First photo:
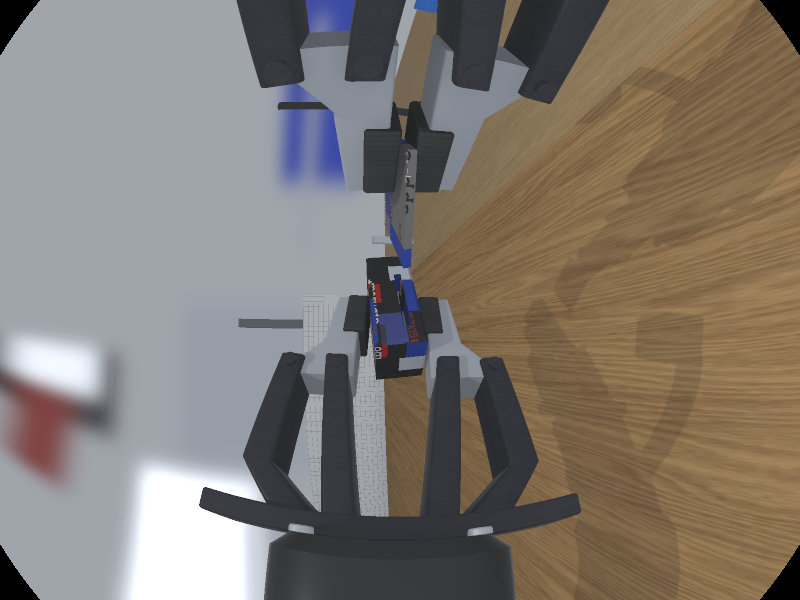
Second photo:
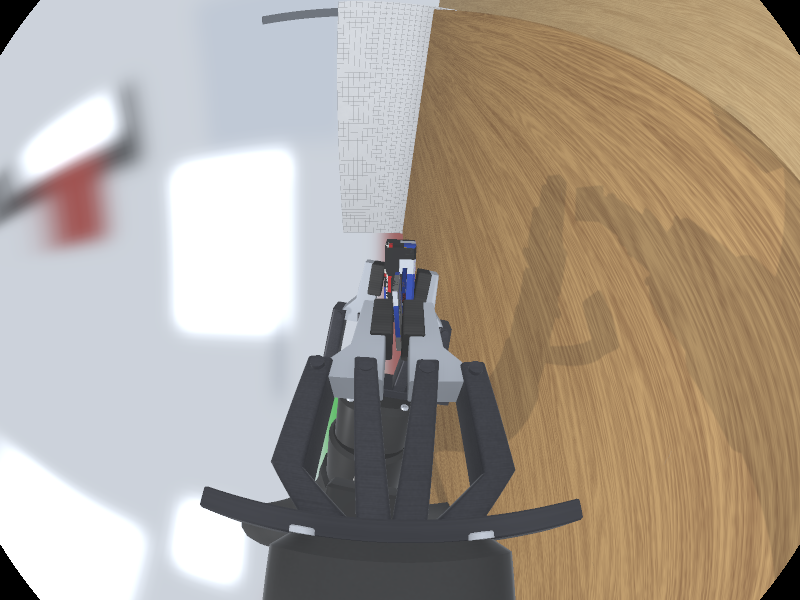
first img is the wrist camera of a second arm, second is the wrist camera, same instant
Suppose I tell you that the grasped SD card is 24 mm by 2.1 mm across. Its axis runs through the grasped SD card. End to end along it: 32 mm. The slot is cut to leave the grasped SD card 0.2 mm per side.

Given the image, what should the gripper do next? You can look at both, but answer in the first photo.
Tilt the grasped SD card's tail end 2° toward the camera, pivoting on its leading end. Twist it 6° clockwise, as seen from its tail end. Shift the grasped SD card 3 mm right and 3 mm toward the camera. Then push it straight in.
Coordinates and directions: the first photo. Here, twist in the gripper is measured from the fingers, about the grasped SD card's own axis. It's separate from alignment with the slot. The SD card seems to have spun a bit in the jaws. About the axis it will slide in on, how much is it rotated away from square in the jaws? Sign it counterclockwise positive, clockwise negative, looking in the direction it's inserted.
6°
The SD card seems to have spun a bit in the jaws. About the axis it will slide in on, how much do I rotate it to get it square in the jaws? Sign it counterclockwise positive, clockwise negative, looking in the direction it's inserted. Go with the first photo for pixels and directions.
-6°
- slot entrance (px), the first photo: (401, 297)
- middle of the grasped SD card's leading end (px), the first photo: (396, 245)
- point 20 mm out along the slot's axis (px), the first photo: (405, 249)
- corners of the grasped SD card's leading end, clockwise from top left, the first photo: (384, 226), (390, 225), (410, 267), (403, 268)
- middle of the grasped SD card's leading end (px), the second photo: (399, 296)
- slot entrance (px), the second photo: (403, 290)
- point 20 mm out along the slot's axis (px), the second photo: (403, 303)
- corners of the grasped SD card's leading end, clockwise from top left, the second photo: (395, 272), (399, 271), (403, 320), (398, 320)
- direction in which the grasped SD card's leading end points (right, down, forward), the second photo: [0.02, -0.30, 0.95]
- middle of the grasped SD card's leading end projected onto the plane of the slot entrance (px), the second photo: (399, 284)
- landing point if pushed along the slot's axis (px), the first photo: (394, 291)
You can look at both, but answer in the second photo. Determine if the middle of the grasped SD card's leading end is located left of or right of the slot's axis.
left
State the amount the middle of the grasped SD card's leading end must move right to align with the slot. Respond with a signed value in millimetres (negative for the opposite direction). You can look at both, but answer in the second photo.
2
